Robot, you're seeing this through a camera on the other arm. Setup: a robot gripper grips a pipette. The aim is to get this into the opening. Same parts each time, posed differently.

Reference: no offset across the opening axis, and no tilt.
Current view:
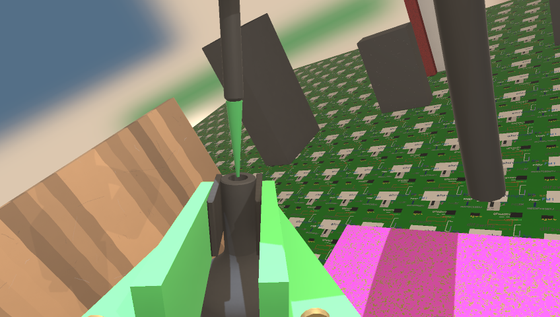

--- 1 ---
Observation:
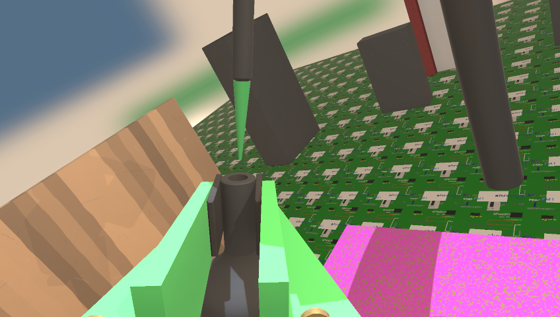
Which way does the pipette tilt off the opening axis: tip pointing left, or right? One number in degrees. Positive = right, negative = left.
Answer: -4
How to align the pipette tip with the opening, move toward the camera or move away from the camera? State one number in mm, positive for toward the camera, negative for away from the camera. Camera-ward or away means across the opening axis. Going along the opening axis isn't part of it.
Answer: -0.7
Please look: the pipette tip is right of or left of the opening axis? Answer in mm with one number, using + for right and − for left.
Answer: 1.0
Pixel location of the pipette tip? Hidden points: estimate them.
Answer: (240, 159)
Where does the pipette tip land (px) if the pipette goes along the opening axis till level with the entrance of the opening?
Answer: (240, 178)

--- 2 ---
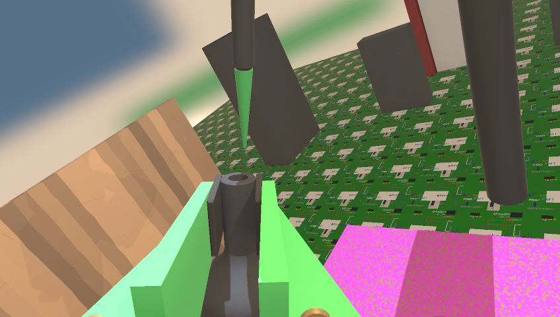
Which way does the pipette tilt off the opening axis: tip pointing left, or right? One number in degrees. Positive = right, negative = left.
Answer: -1
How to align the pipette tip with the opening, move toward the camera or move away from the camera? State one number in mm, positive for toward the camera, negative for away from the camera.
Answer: -2.6
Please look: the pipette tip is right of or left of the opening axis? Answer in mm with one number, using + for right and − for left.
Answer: 2.6
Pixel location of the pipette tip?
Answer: (244, 147)
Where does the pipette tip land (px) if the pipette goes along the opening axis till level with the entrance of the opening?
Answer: (246, 179)

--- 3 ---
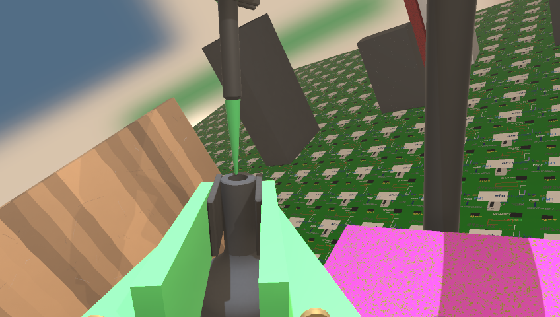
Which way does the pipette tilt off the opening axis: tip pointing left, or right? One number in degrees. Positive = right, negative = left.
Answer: 0
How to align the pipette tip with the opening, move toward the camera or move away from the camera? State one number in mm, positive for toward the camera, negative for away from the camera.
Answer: 3.0
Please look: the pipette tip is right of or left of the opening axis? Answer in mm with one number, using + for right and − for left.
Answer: -0.5
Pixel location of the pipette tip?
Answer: (236, 174)
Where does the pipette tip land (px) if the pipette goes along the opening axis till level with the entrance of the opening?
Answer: (236, 174)

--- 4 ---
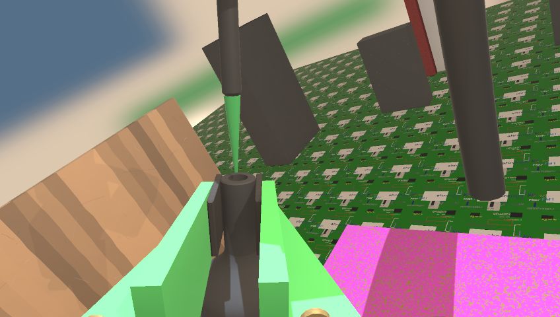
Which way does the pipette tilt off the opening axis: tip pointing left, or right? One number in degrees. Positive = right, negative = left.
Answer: 0
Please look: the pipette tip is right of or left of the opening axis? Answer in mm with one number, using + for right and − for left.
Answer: -0.6
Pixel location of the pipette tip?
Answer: (236, 172)
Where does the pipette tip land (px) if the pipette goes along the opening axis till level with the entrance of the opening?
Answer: (236, 177)

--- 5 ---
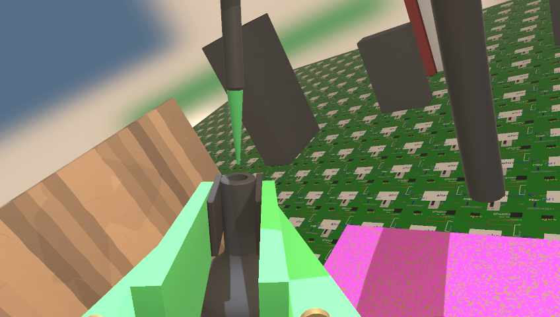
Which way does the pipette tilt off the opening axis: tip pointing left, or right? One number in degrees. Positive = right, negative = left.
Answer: 0
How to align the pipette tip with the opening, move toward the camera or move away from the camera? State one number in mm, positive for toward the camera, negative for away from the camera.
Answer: 5.0
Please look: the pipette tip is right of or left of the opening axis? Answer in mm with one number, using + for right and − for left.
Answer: 0.4
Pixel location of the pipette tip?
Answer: (238, 164)
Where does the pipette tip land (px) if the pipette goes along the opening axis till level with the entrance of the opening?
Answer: (238, 172)

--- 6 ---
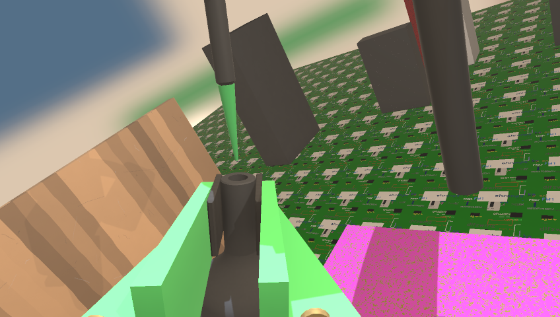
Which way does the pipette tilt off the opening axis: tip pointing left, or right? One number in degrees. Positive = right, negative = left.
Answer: 5
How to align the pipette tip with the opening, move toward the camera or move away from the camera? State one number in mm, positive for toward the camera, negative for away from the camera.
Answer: 2.2
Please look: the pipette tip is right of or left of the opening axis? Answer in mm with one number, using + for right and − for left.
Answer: -0.2
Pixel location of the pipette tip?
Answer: (236, 160)
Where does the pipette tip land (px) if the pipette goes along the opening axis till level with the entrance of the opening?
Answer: (237, 175)

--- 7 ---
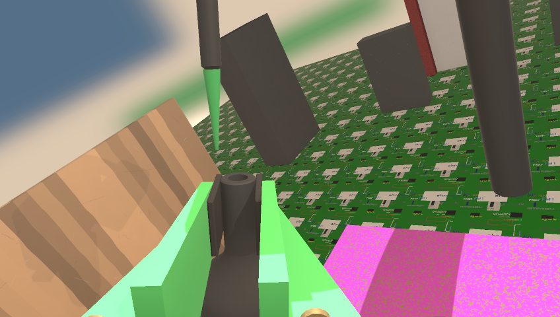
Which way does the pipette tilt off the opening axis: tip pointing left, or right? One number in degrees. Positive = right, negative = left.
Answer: 0
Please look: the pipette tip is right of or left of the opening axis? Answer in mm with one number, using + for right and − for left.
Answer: -6.4
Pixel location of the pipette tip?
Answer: (216, 149)
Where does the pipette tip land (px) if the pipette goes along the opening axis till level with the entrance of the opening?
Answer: (218, 178)
